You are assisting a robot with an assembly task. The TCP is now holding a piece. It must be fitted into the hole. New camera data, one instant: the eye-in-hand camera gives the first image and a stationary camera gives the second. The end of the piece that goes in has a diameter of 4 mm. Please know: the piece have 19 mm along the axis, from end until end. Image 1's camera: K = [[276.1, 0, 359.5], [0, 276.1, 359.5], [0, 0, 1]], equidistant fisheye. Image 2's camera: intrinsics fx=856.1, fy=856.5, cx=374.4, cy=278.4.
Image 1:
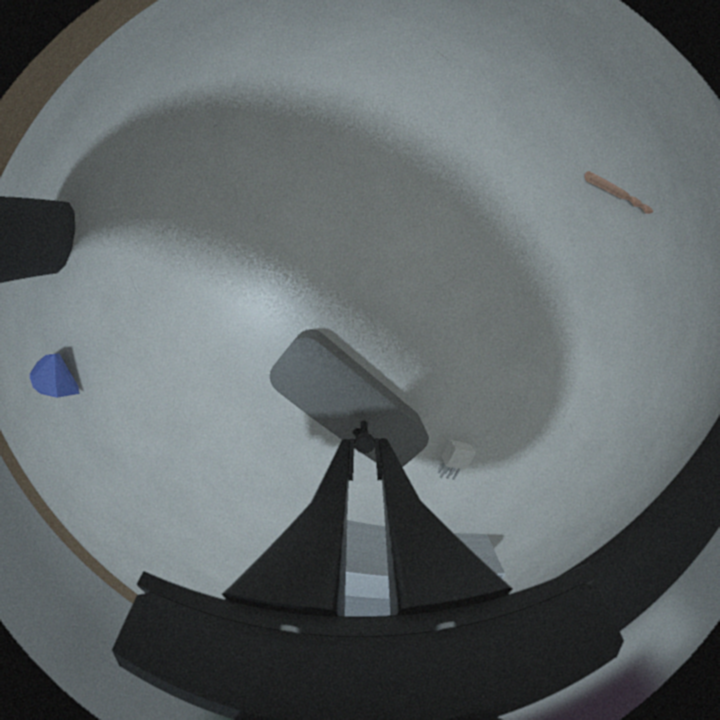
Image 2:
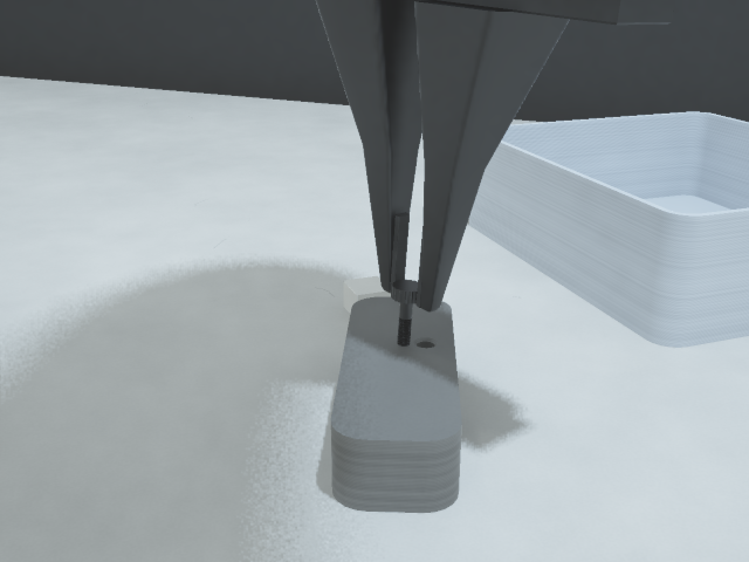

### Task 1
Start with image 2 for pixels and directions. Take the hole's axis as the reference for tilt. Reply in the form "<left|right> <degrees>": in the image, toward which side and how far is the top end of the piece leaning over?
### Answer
right 3.5
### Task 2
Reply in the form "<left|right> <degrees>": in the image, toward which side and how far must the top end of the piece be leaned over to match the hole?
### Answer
left 3.5
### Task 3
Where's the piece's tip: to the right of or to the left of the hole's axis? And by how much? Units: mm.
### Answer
left, 6.7 mm
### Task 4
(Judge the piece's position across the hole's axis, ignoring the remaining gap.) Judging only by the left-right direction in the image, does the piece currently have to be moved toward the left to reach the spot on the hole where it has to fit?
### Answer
No
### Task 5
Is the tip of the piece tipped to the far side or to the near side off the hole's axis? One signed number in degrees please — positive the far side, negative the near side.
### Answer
0.1
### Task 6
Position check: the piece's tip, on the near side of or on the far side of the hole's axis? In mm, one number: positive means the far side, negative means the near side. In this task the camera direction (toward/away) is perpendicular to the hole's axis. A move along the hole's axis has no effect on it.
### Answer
-1.7
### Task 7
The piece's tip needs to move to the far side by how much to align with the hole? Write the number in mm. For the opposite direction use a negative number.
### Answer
1.7
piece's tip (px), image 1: (364, 423)
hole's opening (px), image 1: (357, 433)
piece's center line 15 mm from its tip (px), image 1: (364, 440)
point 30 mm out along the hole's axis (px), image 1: (360, 470)
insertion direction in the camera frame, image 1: [-0.04, -0.30, 0.95]
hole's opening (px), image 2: (425, 342)
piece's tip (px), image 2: (403, 343)
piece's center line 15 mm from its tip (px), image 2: (407, 297)
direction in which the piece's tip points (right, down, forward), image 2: [-0.06, 0.93, 0.36]
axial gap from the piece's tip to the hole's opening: 0.3 mm
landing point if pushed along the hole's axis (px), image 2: (403, 344)
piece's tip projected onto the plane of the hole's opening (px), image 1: (364, 423)
